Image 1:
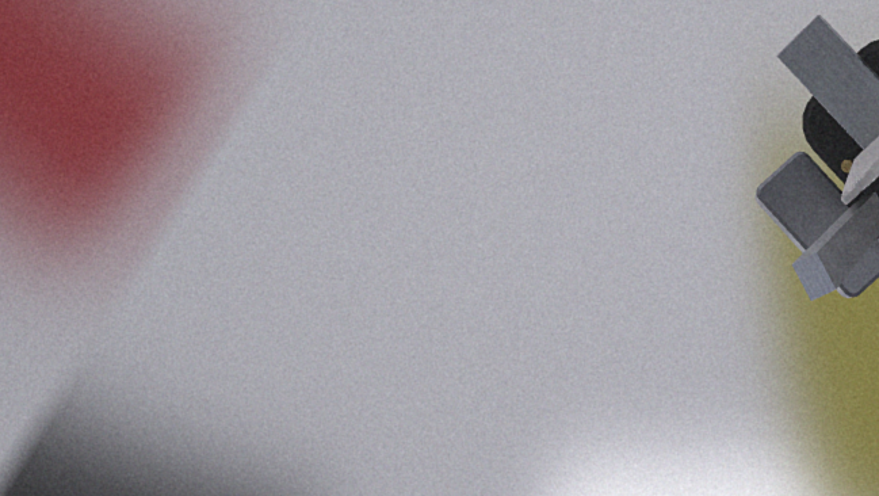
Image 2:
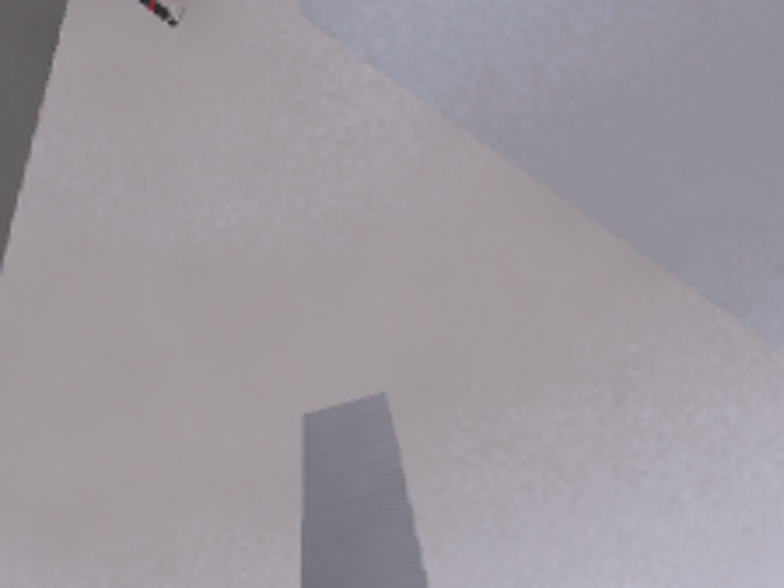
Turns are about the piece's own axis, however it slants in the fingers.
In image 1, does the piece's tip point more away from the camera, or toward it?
Toward
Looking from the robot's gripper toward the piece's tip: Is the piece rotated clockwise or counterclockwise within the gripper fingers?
Counterclockwise
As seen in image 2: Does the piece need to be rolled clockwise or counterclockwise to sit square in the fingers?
Clockwise
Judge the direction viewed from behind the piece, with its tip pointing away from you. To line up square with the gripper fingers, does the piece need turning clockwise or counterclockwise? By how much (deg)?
15.4° clockwise
